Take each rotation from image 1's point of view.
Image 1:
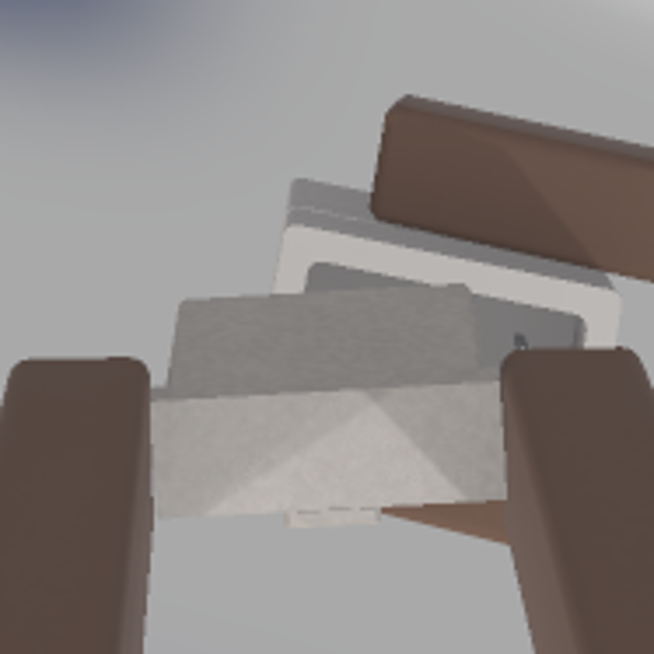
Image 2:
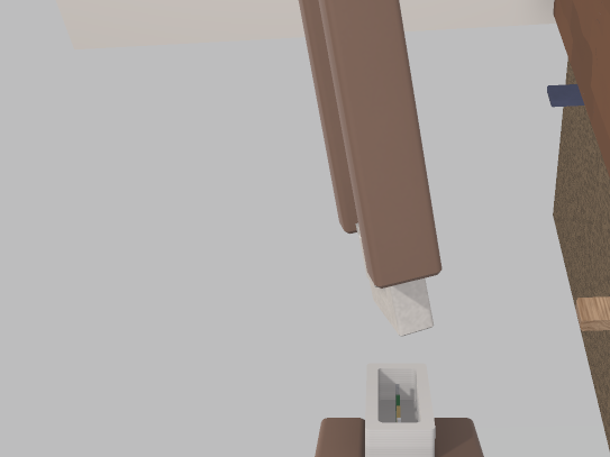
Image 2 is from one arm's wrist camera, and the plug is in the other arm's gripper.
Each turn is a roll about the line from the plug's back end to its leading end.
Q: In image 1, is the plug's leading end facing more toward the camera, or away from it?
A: Away
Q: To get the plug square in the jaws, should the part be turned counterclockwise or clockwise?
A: Clockwise
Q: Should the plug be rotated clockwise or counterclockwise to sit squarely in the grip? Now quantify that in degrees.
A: Clockwise, 3°
